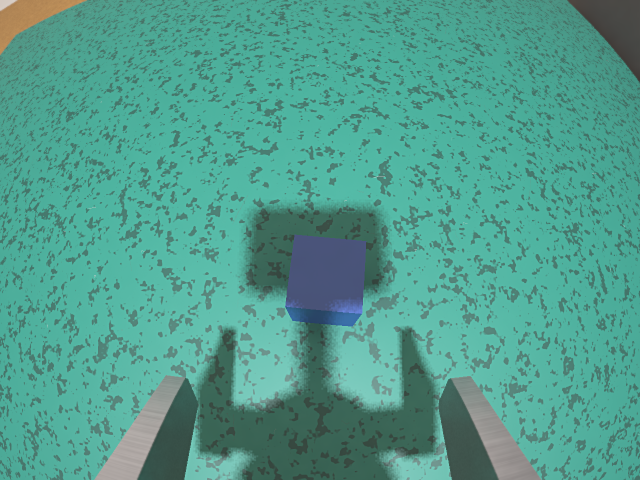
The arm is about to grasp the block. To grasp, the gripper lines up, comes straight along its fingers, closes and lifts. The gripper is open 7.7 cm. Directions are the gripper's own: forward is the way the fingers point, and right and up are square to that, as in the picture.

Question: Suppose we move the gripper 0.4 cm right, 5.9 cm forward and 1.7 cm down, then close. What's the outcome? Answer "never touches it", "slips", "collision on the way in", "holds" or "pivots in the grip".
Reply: holds
